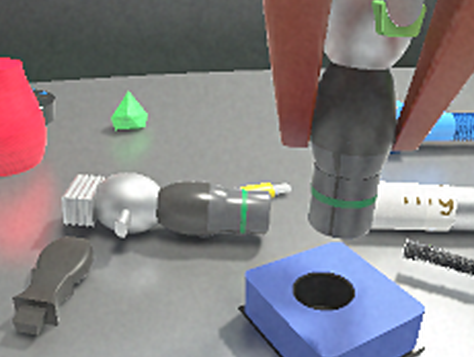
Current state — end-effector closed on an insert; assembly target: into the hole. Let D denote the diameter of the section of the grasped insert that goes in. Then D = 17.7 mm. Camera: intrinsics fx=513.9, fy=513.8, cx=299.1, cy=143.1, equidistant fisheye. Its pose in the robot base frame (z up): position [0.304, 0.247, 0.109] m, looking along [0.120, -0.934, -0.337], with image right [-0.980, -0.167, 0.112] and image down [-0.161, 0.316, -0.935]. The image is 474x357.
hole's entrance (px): (323, 290)
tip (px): (339, 223)
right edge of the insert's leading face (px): (370, 226)
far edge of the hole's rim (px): (325, 272)
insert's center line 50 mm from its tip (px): (363, 38)
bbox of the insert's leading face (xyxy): [309, 208, 370, 238]
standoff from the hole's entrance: 26.6 mm
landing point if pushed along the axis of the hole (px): (331, 298)

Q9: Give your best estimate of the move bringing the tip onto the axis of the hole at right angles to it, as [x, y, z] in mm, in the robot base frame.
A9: [2.9, -3.6, 0.0]

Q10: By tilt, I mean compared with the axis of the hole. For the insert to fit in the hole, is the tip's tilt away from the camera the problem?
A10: No

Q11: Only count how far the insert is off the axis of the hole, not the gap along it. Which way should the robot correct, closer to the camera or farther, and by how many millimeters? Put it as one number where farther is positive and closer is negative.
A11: +3.7 mm

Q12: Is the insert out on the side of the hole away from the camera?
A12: No

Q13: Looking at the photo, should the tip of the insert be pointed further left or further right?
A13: It should be pointed further right.

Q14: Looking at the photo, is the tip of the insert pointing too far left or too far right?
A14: It's pointing too far left.

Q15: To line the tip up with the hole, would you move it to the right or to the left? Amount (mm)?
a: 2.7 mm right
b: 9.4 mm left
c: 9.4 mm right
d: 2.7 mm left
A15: d

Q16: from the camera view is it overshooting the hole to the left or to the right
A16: to the right

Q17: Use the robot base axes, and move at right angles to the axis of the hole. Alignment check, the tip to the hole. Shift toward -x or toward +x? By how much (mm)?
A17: +x, 2.9 mm

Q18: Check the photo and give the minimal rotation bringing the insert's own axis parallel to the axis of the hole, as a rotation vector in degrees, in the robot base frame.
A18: [-2, 2, 0]
